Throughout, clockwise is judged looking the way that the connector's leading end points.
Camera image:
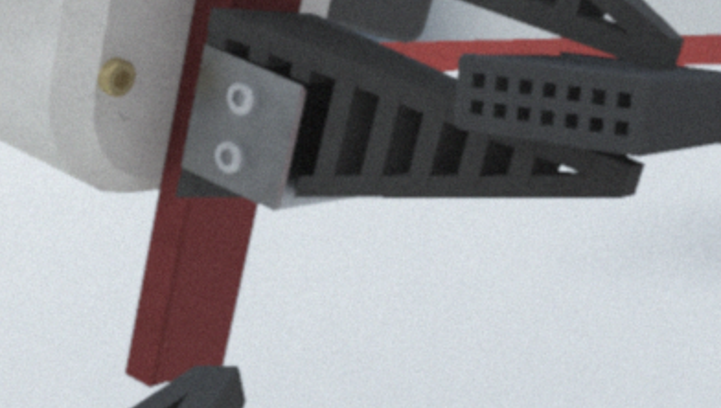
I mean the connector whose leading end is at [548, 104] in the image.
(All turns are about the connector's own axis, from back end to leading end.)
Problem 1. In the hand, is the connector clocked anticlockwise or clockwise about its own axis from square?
clockwise
